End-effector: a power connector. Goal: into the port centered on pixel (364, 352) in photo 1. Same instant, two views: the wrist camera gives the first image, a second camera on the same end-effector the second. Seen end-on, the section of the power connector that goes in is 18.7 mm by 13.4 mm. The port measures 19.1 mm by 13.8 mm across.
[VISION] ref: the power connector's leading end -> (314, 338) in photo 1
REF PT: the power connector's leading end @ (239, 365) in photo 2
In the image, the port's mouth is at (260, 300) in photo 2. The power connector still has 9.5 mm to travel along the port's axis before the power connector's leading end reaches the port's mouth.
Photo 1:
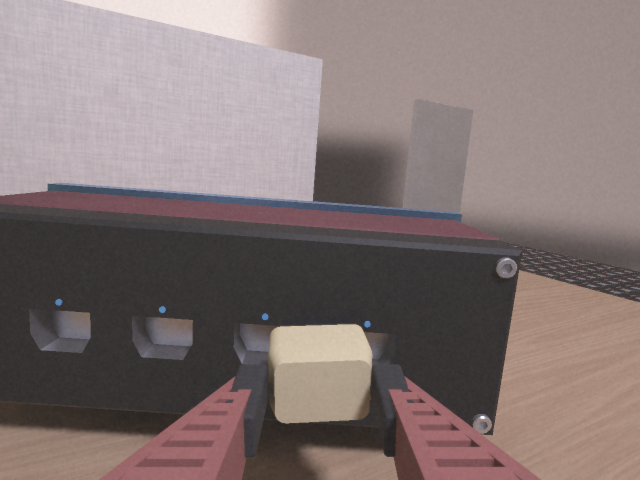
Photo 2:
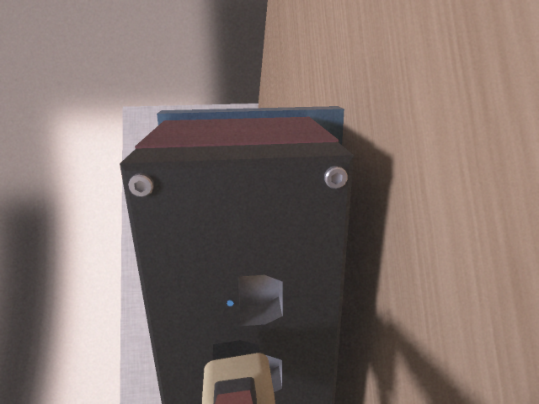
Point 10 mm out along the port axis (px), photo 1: (367, 367)
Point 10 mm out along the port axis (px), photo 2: (263, 322)
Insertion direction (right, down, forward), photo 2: [-0.09, -0.37, 0.92]
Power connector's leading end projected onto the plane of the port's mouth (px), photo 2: (238, 342)
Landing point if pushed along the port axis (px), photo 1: (314, 326)
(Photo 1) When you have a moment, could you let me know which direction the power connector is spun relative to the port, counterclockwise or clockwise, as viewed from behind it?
Counterclockwise
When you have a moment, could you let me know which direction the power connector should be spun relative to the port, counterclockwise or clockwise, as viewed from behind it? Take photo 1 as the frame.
Clockwise
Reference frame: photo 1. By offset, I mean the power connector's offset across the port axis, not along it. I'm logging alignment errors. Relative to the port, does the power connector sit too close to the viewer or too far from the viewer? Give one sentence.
It sits too close to the viewer.
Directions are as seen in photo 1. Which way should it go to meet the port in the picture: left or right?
Right
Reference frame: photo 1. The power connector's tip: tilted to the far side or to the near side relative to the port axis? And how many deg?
3° to the near side
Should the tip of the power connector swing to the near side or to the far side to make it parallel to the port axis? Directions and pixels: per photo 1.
Far side
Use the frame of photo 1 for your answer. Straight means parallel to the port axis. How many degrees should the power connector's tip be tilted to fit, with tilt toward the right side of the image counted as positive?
4°
